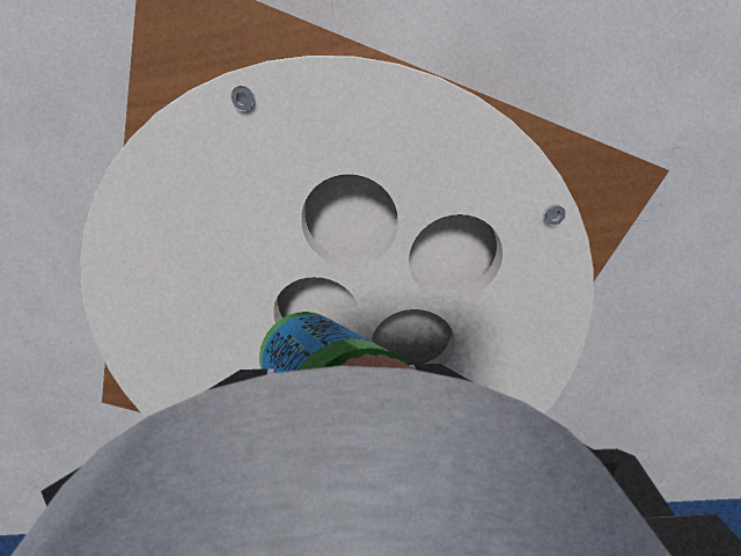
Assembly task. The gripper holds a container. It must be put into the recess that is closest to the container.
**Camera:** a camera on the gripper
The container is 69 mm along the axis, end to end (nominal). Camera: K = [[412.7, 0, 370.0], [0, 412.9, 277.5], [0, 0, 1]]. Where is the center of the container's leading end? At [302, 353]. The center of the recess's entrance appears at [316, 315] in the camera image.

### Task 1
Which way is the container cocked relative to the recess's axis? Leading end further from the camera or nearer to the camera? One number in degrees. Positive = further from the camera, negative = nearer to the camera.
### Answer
28
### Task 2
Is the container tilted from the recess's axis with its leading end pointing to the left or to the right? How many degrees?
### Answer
16° left
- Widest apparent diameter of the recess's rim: 87 px
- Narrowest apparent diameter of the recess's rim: 73 px
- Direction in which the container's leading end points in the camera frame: [-0.38, -0.06, 0.92]
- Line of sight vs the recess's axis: 33°
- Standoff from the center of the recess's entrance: 23.0 mm
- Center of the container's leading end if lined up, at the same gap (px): [307, 353]
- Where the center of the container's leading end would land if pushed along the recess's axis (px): [312, 315]
